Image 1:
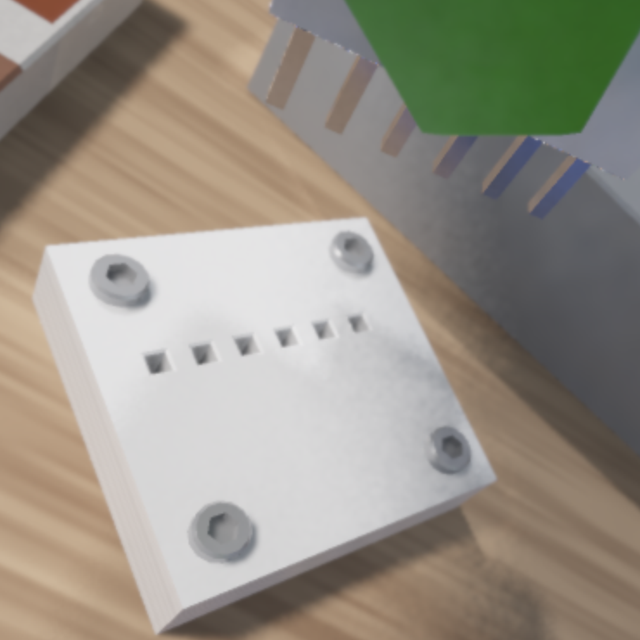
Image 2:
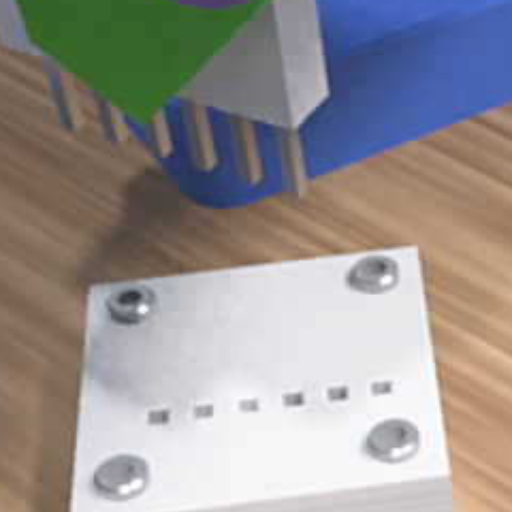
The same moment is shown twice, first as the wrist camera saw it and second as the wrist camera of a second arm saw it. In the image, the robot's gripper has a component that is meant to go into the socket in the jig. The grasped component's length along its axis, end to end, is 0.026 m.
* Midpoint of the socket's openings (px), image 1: [268, 340]
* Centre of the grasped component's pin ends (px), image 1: [415, 159]
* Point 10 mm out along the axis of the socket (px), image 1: [300, 295]
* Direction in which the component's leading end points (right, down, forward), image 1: [-0.50, 0.49, 0.72]
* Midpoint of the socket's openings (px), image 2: [269, 400]
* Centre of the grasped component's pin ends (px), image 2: [183, 158]
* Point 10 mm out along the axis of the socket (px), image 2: [251, 334]
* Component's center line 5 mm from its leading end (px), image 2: [172, 114]
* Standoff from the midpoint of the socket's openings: 33 mm
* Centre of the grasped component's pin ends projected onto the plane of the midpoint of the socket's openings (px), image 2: [251, 402]
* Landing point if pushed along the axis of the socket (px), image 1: [284, 338]
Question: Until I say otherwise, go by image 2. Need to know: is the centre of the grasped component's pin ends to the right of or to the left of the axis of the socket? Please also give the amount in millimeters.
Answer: 2 mm left
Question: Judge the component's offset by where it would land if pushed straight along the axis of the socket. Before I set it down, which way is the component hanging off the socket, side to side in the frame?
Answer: Left
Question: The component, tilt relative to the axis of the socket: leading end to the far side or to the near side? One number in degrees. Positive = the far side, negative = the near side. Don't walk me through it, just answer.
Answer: 1.5
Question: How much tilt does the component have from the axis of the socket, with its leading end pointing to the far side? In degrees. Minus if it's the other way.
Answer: 1.5
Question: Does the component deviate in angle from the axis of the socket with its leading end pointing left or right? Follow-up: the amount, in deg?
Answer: 2.2° left
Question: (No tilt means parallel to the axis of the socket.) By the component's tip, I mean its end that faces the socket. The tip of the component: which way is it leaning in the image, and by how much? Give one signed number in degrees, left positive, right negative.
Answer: 2.2°
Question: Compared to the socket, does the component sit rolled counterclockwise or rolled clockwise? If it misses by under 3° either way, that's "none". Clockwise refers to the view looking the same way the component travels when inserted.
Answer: Clockwise
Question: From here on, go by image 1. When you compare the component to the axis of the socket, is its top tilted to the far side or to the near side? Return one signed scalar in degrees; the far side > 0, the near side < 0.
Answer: -1.2
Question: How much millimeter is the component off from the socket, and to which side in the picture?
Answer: 1 mm to the right
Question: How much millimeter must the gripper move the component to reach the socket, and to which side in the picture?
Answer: 1 mm to the left
